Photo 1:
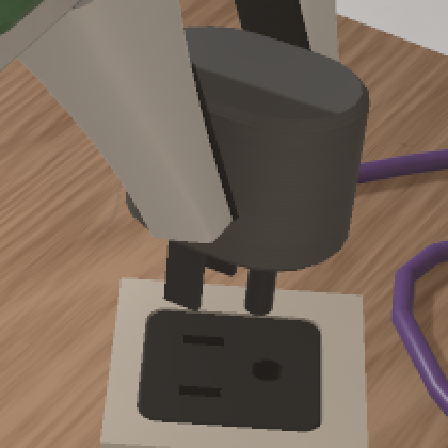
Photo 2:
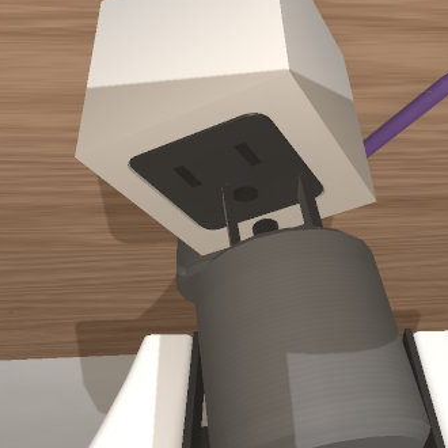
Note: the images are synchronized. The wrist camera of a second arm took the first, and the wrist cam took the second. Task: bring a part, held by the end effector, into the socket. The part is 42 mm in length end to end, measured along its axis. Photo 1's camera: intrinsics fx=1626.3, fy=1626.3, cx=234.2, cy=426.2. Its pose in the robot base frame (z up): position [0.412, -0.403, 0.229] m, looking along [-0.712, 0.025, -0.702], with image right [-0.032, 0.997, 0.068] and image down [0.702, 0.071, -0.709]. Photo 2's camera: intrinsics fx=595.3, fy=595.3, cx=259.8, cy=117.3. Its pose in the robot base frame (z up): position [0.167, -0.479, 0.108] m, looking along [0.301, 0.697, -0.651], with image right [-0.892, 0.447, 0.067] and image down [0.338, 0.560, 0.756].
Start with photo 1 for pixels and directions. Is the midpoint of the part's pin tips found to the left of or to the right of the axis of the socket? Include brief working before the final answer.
Tip at (227, 297), socket at (232, 367)
Gap along the axis ≈ 9.2 mm
Pushed straight in, it lands at (223, 338)
Its miss has a component of 11.1 px to the left
Scale that way ≈ 5.87 px/mm
Offset = 11.1 / 5.87 = 1.9 mm
Answer: Left
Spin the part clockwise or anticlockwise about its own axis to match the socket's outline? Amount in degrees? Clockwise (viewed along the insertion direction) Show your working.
Across its tip, its midline runs from (184, 281) to (270, 314)
Matched to the socket, that would run from (178, 293) to (275, 302)
So it's rolled about 27° clockwise
Answer: Anticlockwise, 27°
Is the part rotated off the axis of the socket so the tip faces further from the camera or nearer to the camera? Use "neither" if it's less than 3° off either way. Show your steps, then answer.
If it were straight, the part would be seen about 50° from end-on
It's seen about 56° from end-on
Its back end leans 56 - 50 = 6° further from the camera, so its tip points nearer to the camera
Answer: Nearer
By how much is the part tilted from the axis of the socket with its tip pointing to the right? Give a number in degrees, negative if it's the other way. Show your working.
Tip at (227, 297)
30 mm back along its center line: (244, 139)
If it were straight, that would be at (239, 149)
The difference has a component of 4.2 px to the right
At about 6.42 px/mm, that's 4.2 / 6.42 = 0.7 mm
Its back end leans asin(0.7 / 30) = 1° that way, so its tip points to the left
Answer: -1
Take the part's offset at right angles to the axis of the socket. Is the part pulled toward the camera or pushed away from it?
pushed
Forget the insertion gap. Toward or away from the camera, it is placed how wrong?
Too far away from the camera
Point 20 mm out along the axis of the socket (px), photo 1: (240, 276)
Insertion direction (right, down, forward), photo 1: [-0.07, 0.71, 0.70]
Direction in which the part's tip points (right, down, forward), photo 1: [-0.09, 0.78, 0.62]
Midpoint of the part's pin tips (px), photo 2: (264, 205)
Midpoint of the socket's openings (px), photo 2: (231, 179)
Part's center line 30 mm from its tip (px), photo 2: (302, 383)
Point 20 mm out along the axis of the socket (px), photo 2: (235, 278)
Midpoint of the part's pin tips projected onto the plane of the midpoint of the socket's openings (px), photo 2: (261, 162)
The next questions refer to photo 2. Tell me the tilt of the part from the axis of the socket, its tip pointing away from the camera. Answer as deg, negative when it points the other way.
1
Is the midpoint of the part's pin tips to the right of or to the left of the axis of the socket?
Right
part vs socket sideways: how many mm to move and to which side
5.8 mm, left
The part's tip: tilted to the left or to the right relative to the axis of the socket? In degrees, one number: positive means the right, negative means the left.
-6
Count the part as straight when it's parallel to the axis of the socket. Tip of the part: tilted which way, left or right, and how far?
6° to the left
